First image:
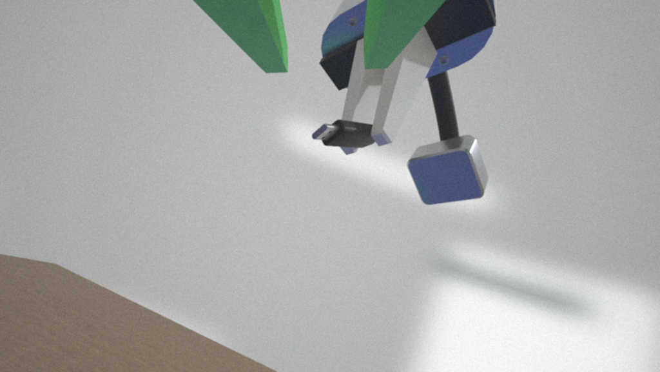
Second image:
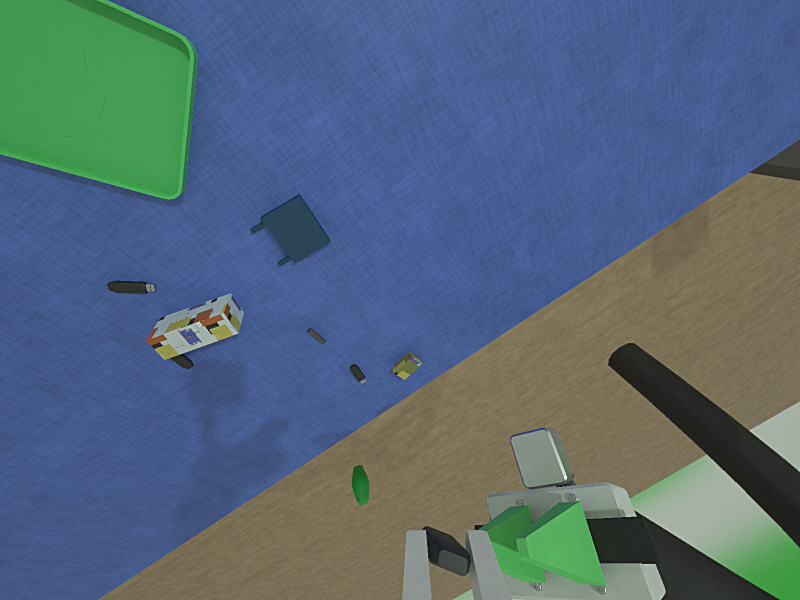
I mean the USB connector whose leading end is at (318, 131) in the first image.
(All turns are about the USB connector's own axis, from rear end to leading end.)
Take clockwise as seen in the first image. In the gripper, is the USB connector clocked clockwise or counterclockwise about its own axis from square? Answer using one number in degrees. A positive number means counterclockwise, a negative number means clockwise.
+19
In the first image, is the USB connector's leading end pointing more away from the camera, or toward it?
Toward
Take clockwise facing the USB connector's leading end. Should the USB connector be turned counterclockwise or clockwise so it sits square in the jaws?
Clockwise
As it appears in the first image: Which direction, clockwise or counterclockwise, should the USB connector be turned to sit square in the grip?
Clockwise
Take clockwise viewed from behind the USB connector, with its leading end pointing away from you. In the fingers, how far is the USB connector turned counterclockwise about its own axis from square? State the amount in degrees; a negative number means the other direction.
-19
